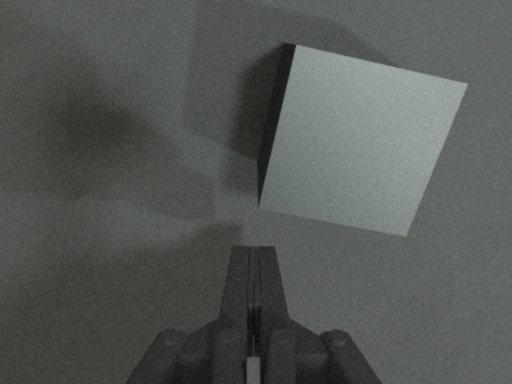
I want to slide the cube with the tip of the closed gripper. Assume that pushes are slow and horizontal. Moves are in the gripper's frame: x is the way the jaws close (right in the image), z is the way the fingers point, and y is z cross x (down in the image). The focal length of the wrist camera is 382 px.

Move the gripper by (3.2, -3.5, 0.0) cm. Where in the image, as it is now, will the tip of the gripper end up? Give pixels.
(340, 188)

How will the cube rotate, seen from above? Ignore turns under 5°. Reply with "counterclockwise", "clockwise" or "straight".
counterclockwise
